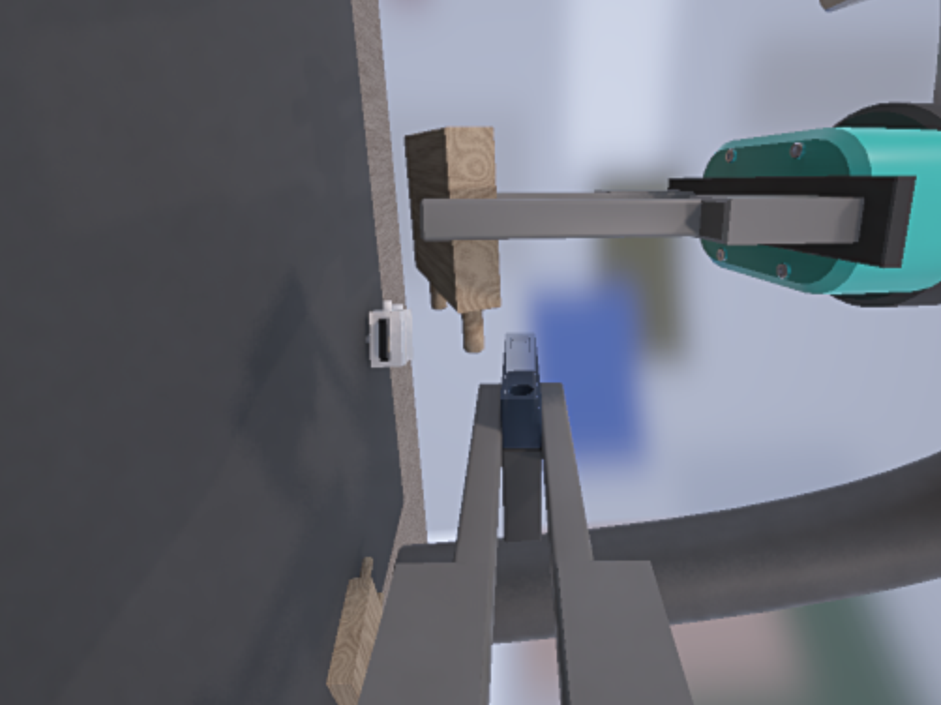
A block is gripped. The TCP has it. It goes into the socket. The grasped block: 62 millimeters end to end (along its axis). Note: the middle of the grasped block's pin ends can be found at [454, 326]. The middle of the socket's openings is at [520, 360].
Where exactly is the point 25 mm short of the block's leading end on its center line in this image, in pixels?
[449, 253]
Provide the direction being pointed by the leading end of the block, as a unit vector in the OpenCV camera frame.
[0.03, 0.96, 0.26]
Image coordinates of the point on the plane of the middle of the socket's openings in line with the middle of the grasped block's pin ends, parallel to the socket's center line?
[456, 361]
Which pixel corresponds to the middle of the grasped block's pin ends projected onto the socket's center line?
[520, 325]
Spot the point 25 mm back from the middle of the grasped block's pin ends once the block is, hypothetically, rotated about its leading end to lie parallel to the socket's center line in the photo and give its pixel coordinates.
[451, 252]
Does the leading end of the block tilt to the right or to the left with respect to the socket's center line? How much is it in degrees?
1.1° right
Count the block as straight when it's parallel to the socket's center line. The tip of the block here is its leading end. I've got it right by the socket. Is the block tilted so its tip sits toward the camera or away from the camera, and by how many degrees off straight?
Tip away from the camera, 1.8°
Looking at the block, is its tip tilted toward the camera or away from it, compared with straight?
away
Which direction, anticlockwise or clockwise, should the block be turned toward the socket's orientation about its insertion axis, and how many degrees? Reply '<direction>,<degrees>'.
clockwise,22.7
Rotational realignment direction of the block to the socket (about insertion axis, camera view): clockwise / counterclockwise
clockwise
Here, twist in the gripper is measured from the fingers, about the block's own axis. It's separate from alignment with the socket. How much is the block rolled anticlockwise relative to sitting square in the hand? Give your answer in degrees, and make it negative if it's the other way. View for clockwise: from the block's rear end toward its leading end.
+13.0
